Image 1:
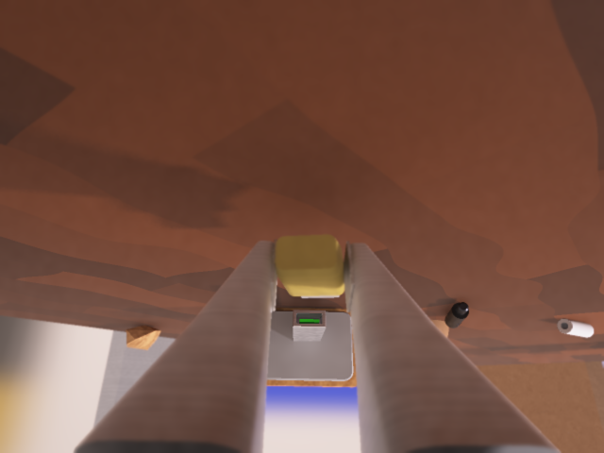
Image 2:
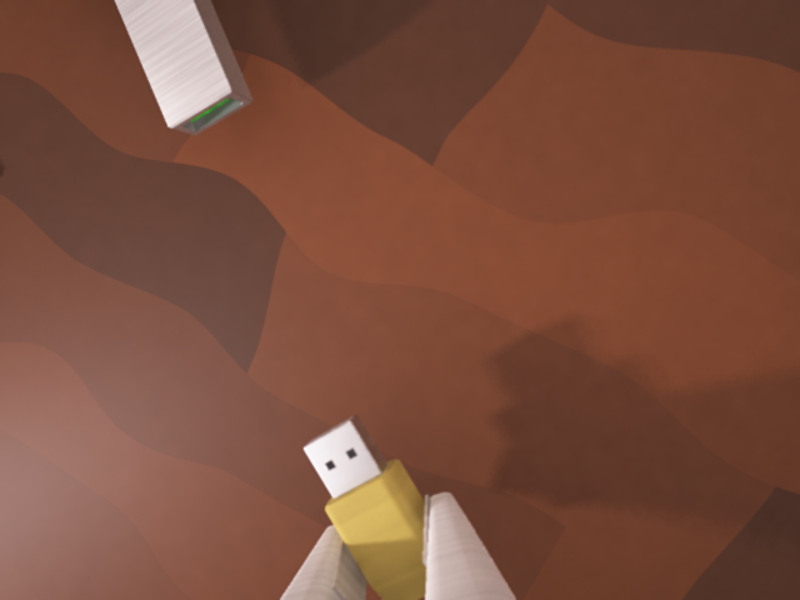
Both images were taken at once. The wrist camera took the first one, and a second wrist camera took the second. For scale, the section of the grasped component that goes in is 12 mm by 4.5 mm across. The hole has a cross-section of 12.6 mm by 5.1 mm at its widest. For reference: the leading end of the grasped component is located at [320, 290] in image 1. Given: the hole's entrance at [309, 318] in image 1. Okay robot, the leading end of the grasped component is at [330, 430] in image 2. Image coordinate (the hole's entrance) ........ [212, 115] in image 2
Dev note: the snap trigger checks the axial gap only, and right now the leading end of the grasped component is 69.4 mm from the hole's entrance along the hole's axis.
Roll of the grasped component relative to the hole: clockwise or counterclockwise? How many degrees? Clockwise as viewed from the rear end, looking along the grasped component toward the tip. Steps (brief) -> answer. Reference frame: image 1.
Across its tip, its midline runs from [301, 291] to [339, 290]
Matched to the hole, that would run from [301, 291] to [339, 290]
So it's rolled about 0°
Final answer: 0°

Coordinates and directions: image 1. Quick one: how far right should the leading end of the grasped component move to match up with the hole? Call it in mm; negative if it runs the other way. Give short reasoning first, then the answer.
Tip at [320, 290], hole at [309, 318]
Gap along the axis ≈ 69.4 mm
Pushed straight in, it lands at [311, 327]
Its miss has a component of 2.4 px right
Scale that way ≈ 2.07 px/mm
Offset = 2.4 / 2.07 = 1.2 mm
Final answer: -1.2

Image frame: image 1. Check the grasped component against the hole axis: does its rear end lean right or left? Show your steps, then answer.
Tip at [320, 290]
30 mm back along its center line: [308, 259]
If it were straight, that would be at [327, 260]
The difference has a component of 18.4 px left
At about 4.04 px/mm, that's 18.4 / 4.04 = 4.6 mm
Its rear end leans asin(4.6 / 30) = 9° that way, so its tip points right
Final answer: Left

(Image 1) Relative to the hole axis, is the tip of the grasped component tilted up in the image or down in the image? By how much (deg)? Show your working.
Tip at [320, 290]
30 mm back along its center line: [308, 259]
If it were straight, that would be at [327, 260]
The difference has a component of 1.0 px up in the image
At about 3.84 px/mm, that's 1.0 / 3.84 = 0.3 mm
Its rear end leans asin(0.3 / 30) = 1° that way, so its tip points down in the image
Final answer: Down, 1°

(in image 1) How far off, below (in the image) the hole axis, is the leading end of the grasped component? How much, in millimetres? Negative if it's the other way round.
4.2

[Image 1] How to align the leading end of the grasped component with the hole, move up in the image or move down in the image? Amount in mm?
Up, 4.2 mm
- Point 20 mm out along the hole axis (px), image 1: [310, 309]
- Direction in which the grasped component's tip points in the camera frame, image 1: [0.14, 0.41, 0.90]
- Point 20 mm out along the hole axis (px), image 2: [250, 203]
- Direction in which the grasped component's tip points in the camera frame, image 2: [-0.52, -0.85, 0.04]
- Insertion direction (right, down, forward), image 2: [-0.39, -0.92, 0.00]
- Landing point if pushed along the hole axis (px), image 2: [195, 113]

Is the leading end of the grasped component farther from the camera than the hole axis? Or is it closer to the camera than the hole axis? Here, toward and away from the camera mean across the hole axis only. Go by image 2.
Closer
